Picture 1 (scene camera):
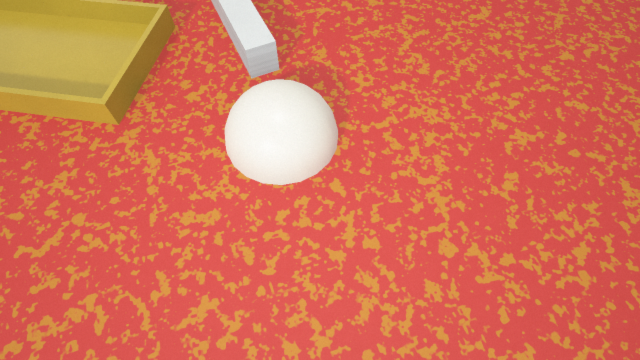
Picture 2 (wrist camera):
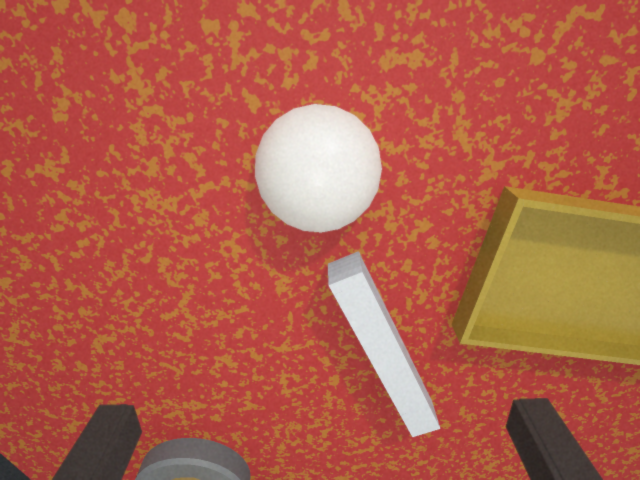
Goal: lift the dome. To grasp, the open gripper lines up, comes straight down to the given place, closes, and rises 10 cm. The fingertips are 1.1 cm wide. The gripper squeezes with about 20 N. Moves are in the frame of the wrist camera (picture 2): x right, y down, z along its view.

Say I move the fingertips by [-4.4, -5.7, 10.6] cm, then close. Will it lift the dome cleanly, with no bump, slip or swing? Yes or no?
No

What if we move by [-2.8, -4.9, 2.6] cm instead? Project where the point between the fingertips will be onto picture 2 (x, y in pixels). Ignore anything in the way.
[242, 243]

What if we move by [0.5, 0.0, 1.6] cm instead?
[338, 394]

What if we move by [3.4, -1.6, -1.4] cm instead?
[460, 375]

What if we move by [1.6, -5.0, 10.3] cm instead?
[351, 240]
